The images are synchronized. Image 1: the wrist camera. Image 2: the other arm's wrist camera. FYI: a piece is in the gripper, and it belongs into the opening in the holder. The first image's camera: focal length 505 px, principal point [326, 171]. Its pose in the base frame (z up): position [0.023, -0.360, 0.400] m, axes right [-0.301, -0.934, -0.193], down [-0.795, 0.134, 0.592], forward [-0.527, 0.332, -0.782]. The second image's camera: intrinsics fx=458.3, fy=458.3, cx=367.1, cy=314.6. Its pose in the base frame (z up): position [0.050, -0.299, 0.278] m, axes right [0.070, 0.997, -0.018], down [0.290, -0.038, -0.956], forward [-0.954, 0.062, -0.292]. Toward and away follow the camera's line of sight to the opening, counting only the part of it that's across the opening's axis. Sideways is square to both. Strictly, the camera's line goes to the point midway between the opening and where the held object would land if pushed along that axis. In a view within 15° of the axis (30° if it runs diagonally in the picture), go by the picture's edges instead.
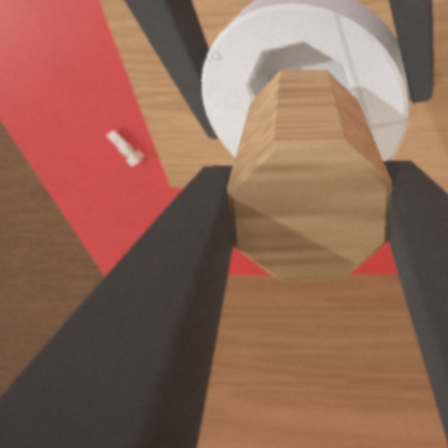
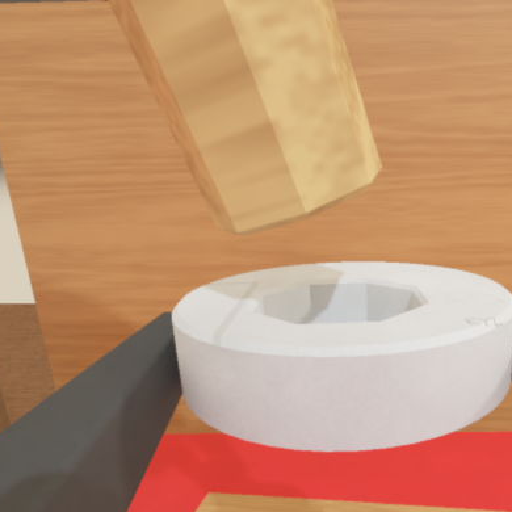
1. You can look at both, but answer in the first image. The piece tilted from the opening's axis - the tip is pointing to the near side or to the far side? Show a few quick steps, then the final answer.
Tip at [304, 121]
50 mm back along its center line: [309, 197]
If it were straight, that would be at [254, 236]
The difference has a component of 49.1 px to the near side
At about 3.27 px/mm, that's 49.1 / 3.27 = 15.0 mm
Its back end leans asin(15.0 / 50) = 17° that way, so its tip points to the far side
Final answer: Far side
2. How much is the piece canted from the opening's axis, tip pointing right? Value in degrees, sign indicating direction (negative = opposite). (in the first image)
-8
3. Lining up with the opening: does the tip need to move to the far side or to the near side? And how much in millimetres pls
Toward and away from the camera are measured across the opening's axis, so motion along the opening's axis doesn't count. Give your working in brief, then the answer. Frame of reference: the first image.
The first image: tip at [304, 121], opening at [300, 95]
The second image: tip at [302, 203], opening at [338, 296]
Let g be the gap along the axis, d the offset away from the first image's camera, and s the offset to the right in the first image
s ≈ 4.7 mm
In the first image it looks 6.4 mm out along the axis: 0.53 g + 0.85 d - 0.02 s = 6.4
In the second image it looks 18.7 mm out along the axis: 0.97 g + 0.19 d + 0.16 s = 18.7
Solving: g = 19.4 mm, d = -4.4 mm
Final answer: 4.4 mm to the far side
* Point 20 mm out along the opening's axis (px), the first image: [285, 126]
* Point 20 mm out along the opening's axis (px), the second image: [334, 199]
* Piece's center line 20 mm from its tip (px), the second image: [261, 96]
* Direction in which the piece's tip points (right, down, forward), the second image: [0.31, 0.85, 0.42]
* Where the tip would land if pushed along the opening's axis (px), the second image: [307, 298]
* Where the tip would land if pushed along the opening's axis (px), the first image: [318, 91]
